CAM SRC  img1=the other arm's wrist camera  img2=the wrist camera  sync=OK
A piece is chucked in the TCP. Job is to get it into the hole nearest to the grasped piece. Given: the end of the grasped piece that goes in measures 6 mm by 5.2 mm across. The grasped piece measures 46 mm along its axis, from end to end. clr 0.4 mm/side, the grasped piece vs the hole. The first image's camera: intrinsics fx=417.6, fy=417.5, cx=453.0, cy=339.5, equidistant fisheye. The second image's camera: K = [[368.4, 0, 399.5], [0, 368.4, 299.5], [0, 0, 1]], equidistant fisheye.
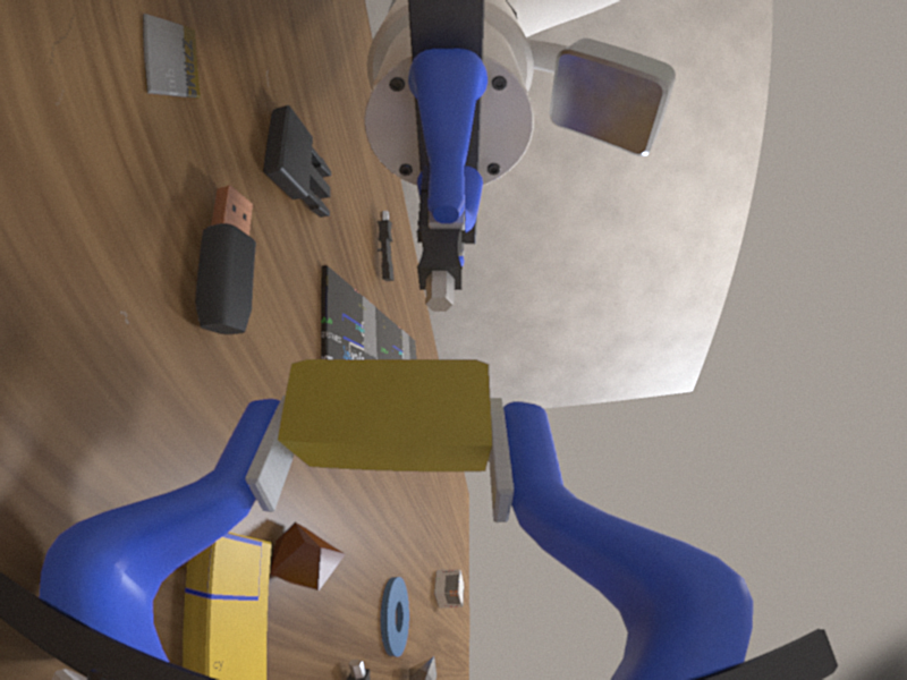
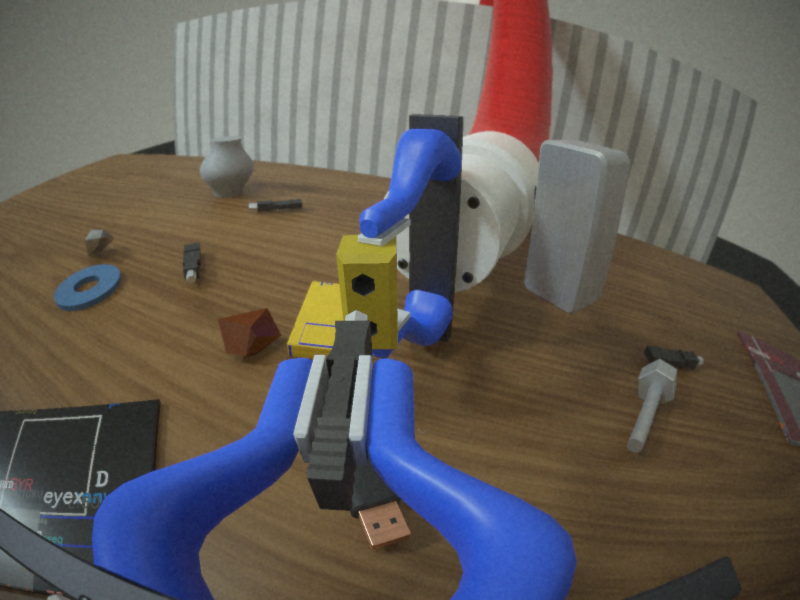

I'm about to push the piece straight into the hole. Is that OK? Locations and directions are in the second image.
Yes. It's lined up and straight, so guide it straight in.
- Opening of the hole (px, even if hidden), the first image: [437, 378]
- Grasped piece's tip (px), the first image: [439, 304]
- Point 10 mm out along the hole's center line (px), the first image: [438, 333]
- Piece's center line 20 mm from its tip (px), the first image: [441, 237]
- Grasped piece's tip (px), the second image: [357, 319]
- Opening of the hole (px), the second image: [363, 285]
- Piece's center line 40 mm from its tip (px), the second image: [334, 461]
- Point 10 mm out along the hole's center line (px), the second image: [359, 304]
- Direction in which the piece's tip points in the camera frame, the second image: [0.00, -0.53, 0.85]
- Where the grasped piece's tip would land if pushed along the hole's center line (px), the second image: [363, 285]
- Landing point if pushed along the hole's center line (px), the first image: [437, 378]
